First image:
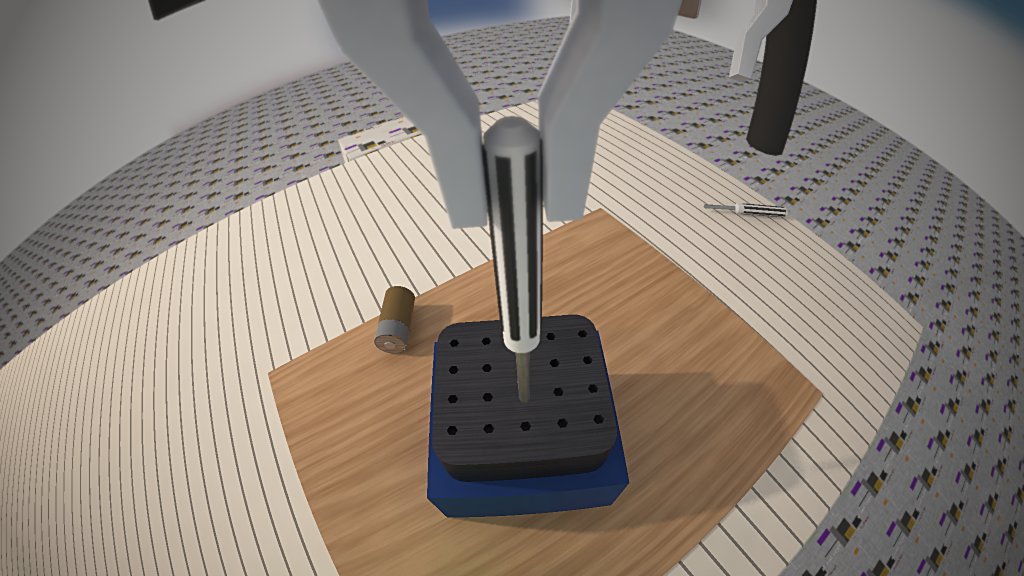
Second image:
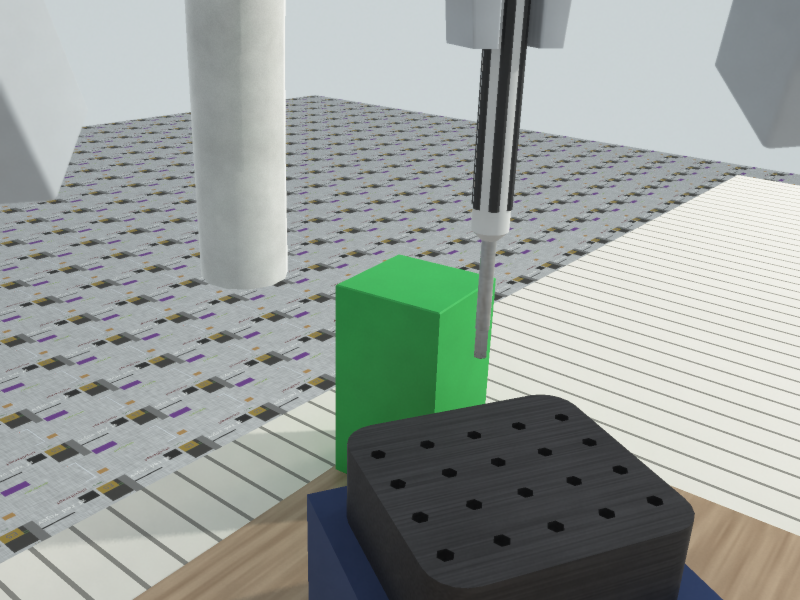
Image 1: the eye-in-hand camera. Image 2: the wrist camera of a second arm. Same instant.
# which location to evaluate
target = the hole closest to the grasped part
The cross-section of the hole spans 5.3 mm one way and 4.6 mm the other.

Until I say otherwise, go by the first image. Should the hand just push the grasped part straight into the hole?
Yes. It's lined up and straight, so push it straight in.
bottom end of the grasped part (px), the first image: (524, 398)
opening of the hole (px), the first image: (525, 426)
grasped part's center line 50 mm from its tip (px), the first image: (521, 324)
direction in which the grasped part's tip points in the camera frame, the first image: [0.05, 0.67, 0.74]
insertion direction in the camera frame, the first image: [0.05, 0.67, 0.74]
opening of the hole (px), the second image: (474, 435)
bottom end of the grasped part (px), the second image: (480, 356)
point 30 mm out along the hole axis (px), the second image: (480, 355)
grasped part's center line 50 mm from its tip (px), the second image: (491, 205)
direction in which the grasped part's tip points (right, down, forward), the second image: [-0.03, 0.92, 0.38]
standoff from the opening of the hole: 29.5 mm
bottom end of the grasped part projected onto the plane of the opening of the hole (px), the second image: (473, 434)
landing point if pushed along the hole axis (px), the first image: (525, 426)
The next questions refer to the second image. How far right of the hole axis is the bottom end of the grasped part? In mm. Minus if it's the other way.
-0.1
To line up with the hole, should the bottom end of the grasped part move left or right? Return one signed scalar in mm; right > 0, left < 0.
0.1
